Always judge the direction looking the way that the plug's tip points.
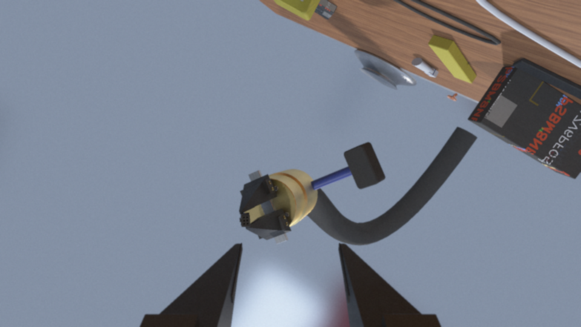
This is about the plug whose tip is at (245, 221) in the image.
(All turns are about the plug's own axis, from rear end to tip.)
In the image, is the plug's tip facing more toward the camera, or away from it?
Toward

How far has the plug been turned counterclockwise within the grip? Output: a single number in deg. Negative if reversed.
19
